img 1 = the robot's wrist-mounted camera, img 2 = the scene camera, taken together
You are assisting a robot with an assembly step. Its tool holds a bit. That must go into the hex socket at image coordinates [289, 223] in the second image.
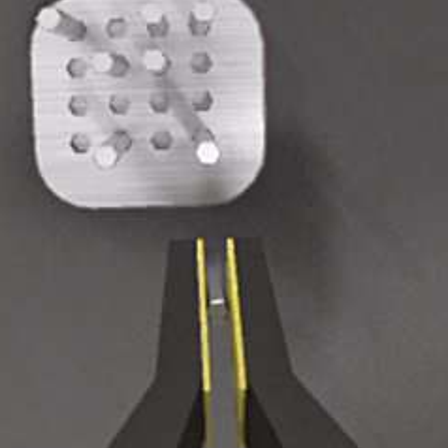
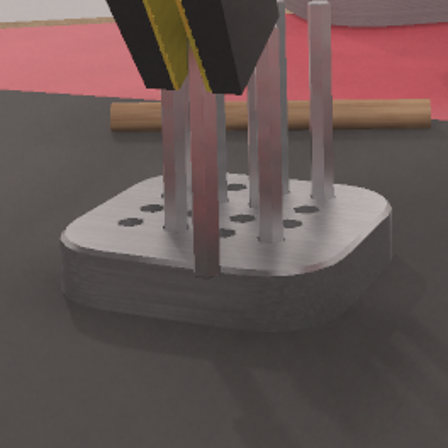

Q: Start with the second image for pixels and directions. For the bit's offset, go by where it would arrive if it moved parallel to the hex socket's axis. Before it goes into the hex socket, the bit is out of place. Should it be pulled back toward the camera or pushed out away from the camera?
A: Pushed out
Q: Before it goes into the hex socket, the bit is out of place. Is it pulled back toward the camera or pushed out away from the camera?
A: Pulled back
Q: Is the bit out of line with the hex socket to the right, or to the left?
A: left
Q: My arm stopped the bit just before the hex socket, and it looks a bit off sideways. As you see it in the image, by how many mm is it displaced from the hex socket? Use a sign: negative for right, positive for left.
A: +11.9 mm
